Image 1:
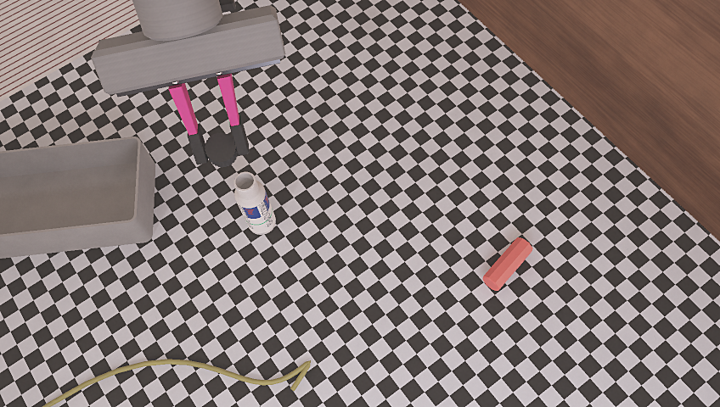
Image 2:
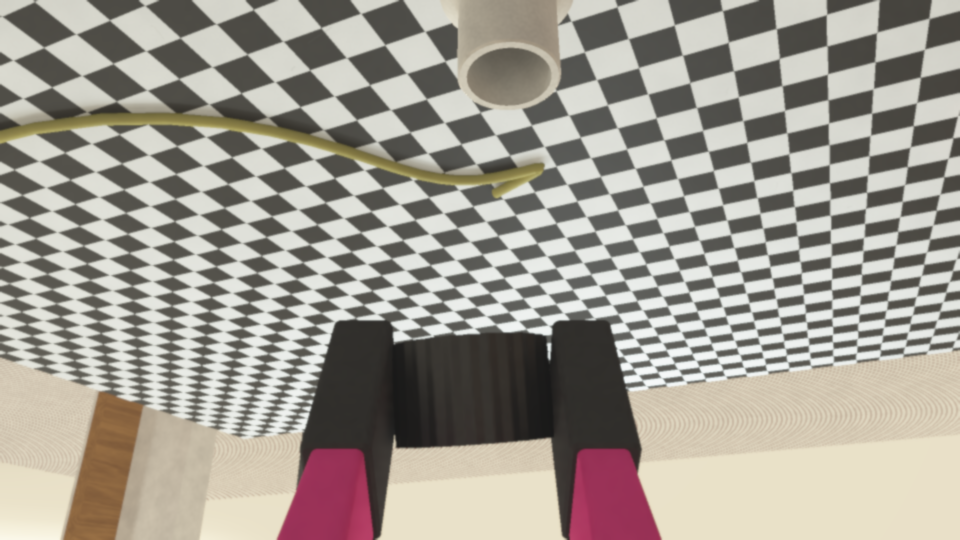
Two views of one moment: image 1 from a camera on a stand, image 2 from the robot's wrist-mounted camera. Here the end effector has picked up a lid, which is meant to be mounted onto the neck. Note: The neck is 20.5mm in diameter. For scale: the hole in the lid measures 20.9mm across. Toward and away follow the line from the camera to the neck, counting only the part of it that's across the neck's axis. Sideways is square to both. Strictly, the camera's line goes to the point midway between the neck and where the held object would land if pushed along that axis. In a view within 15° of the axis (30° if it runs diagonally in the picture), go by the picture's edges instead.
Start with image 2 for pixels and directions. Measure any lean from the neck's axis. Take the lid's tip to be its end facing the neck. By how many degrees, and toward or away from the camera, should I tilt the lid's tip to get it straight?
15.5 degrees, away from the camera.
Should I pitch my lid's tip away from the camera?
Yes.
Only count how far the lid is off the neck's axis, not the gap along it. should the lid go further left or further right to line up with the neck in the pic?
further right
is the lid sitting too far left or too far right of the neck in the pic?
too far left
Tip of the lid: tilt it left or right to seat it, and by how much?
Right by 3.5°
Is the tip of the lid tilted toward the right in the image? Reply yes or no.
no
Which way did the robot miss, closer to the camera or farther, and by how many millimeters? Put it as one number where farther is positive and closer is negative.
+0.6 mm
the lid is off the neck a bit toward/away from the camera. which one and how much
away, 0.6 mm
